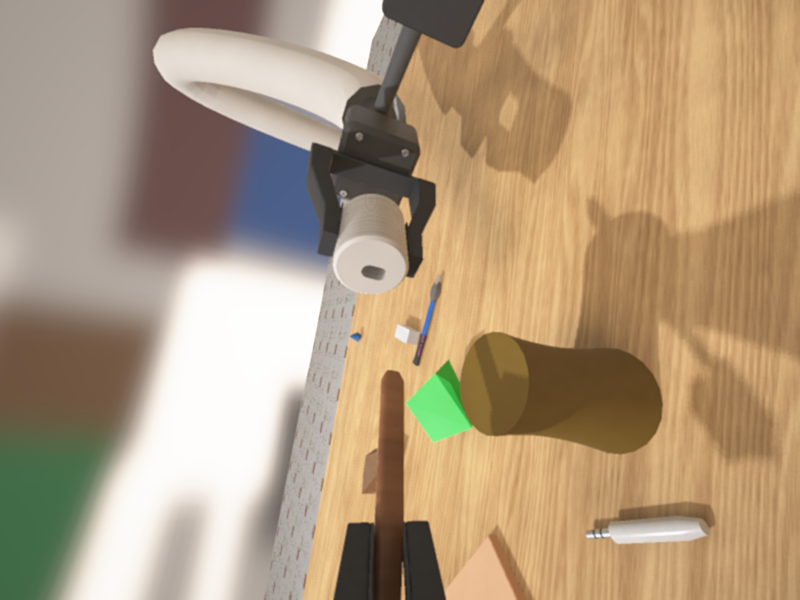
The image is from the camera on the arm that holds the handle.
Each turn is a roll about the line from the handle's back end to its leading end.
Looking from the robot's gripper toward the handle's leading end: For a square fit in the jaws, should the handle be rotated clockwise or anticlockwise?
Anticlockwise
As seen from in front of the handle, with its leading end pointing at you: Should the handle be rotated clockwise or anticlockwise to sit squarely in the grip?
Clockwise
